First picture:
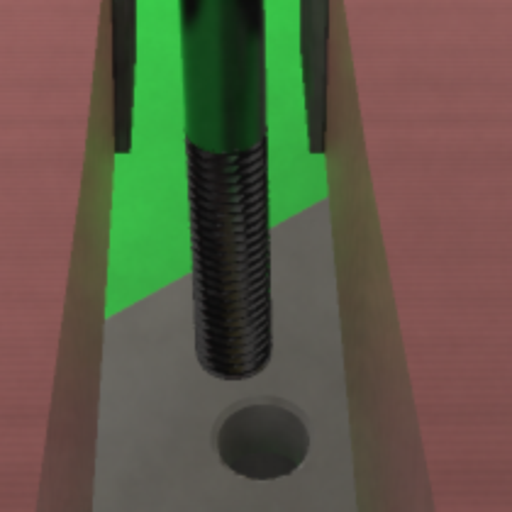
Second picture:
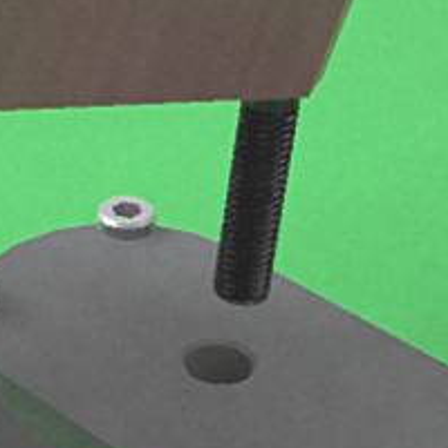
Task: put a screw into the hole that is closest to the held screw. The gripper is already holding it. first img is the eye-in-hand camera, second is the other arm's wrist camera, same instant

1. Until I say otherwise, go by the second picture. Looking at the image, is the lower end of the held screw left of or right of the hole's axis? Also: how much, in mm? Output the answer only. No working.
Right, 2 mm

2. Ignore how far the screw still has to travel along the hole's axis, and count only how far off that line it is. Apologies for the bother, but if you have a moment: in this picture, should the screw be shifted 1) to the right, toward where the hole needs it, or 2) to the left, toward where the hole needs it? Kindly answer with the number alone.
2

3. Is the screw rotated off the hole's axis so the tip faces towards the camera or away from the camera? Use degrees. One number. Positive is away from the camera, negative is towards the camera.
-1.3

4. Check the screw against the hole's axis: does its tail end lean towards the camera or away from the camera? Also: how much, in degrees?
Away, 1.3 degrees

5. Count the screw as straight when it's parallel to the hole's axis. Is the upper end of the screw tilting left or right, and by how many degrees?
Right, 3.3 degrees

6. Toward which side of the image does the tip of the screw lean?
Left

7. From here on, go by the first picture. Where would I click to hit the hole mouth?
(263, 437)

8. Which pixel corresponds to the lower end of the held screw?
(234, 353)

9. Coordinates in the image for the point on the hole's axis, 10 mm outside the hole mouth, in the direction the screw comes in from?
(261, 353)

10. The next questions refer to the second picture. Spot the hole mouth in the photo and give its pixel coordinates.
(218, 361)

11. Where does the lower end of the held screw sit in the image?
(240, 291)

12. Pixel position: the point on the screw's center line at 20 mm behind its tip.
(266, 123)

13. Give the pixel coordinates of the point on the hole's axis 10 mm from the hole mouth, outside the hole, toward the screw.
(224, 282)

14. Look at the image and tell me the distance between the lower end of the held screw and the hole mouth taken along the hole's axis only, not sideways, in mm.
7 mm

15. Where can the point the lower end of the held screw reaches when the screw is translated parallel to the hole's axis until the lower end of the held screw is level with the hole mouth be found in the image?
(235, 348)

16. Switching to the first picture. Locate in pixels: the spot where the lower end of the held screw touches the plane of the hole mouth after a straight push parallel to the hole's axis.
(235, 414)

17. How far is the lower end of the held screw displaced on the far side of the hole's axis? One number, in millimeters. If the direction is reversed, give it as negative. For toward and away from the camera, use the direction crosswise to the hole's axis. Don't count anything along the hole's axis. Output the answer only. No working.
2
